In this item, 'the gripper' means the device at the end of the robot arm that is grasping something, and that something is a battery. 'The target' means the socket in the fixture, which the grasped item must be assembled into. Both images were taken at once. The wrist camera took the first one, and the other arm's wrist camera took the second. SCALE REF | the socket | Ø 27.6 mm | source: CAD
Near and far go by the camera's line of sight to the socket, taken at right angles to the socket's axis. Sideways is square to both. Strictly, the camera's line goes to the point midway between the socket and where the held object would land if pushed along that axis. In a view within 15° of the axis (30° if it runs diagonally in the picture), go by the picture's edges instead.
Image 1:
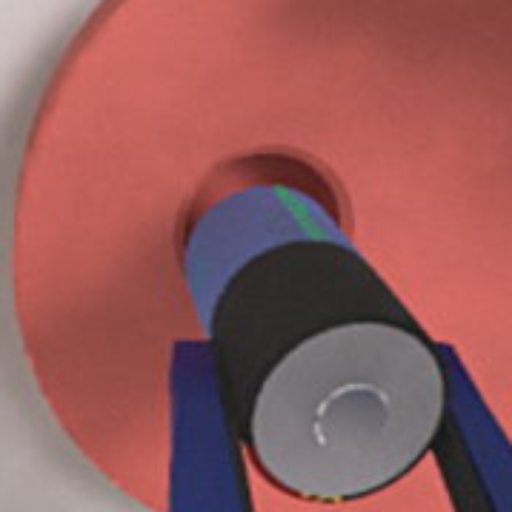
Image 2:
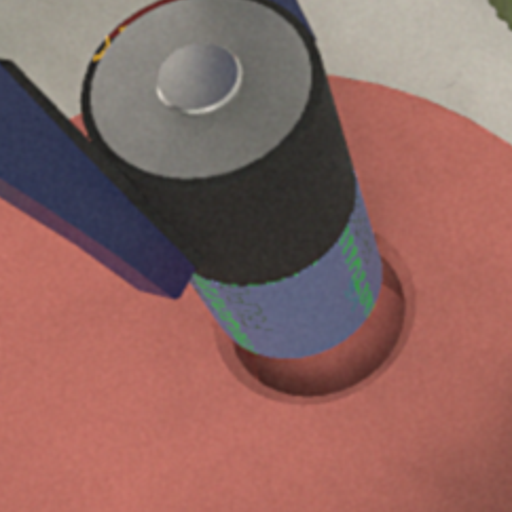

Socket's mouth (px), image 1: (265, 234)
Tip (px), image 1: (262, 260)
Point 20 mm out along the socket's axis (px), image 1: (292, 285)
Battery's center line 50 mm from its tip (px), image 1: (350, 414)
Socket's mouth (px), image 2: (314, 308)
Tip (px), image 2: (295, 278)
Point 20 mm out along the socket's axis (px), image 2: (280, 248)
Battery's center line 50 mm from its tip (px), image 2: (201, 82)
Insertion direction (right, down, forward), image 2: [0.05, 0.42, 0.91]
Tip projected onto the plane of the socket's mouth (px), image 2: (305, 295)
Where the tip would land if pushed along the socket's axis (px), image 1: (255, 246)

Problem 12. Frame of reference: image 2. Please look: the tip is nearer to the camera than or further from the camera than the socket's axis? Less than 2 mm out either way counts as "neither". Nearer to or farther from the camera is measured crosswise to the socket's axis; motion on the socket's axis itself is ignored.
Further

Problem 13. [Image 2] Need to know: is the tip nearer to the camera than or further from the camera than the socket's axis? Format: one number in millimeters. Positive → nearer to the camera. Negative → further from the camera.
-3

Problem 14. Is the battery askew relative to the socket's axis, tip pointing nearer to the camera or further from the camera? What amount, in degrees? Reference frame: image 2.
Further, 2°

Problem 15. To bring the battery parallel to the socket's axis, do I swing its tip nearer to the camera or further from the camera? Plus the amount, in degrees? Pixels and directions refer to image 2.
Nearer, 2°

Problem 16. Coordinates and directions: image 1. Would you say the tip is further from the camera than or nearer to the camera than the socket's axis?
Further

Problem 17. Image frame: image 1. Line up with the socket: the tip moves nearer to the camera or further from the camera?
Nearer
